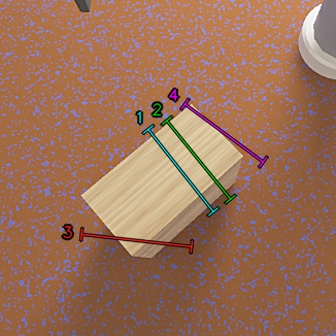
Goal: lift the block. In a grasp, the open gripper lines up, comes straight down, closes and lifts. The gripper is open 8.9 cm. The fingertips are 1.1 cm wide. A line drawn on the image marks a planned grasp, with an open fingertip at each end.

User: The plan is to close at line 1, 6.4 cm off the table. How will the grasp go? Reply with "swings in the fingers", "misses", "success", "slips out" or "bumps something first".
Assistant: success
